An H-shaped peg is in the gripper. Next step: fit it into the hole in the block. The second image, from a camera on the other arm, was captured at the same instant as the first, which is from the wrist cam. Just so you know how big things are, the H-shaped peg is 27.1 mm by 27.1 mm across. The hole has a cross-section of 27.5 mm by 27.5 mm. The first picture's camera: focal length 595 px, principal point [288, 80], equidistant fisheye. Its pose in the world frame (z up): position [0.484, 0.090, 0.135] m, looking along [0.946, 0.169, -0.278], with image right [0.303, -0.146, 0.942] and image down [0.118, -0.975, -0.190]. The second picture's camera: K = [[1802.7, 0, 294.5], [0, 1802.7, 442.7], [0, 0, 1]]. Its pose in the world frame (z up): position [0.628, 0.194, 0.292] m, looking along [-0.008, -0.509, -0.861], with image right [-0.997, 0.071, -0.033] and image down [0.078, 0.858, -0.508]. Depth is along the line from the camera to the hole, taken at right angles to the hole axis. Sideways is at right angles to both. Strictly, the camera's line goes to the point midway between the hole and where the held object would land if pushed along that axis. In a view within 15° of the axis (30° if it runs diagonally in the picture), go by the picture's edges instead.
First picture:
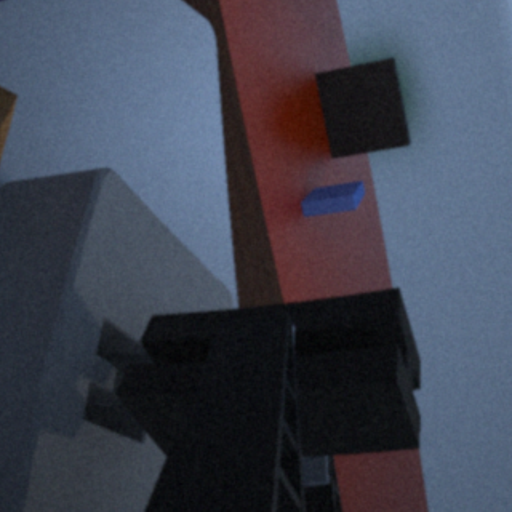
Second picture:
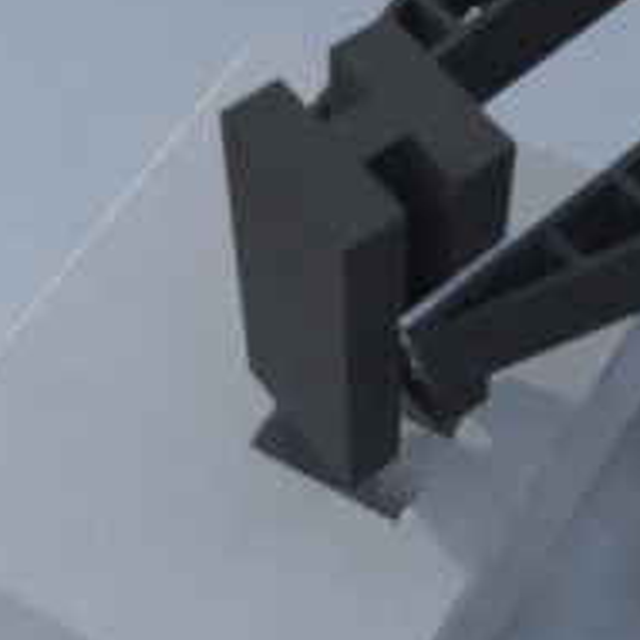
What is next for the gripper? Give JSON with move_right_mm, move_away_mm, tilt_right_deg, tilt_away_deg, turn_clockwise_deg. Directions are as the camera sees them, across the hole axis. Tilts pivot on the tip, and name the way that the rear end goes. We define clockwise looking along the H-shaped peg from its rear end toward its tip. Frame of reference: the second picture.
{"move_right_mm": -0.1, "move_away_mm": 0.1, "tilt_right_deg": 0, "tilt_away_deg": 2, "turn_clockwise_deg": -22}
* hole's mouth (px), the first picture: [124, 384]
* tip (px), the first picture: [157, 386]
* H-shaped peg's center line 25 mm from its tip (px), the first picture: [246, 383]
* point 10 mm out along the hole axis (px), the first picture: [155, 386]
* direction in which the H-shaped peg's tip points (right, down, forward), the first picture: [-0.94, 0.23, 0.27]
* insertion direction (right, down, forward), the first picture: [-0.94, 0.19, 0.28]
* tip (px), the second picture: [367, 384]
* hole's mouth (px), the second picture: [366, 419]
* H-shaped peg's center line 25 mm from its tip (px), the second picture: [367, 298]
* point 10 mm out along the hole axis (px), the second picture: [366, 386]
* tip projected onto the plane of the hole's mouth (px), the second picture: [367, 419]
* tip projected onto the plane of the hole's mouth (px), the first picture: [123, 384]
